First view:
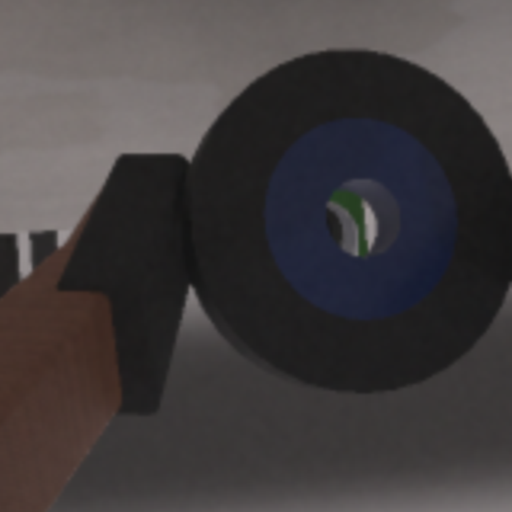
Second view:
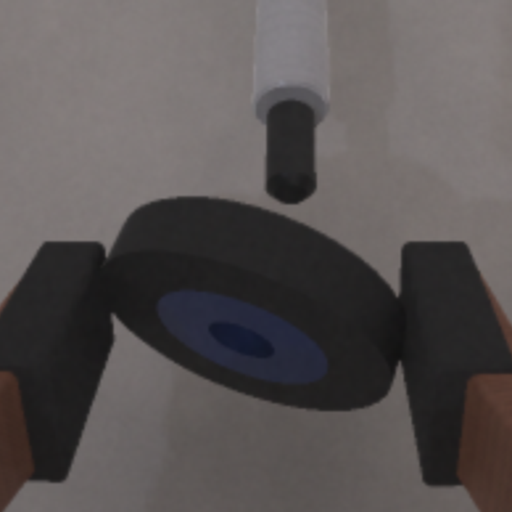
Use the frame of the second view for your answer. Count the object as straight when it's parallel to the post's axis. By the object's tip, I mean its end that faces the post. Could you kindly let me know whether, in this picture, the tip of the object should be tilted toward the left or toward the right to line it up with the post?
The tip should be tilted toward the left.

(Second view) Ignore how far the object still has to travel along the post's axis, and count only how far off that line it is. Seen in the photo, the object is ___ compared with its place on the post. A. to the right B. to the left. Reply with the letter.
B

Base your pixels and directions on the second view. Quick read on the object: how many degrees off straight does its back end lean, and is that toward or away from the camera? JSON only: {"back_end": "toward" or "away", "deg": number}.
{"back_end": "away", "deg": 4}

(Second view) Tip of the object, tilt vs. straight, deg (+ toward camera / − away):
4°
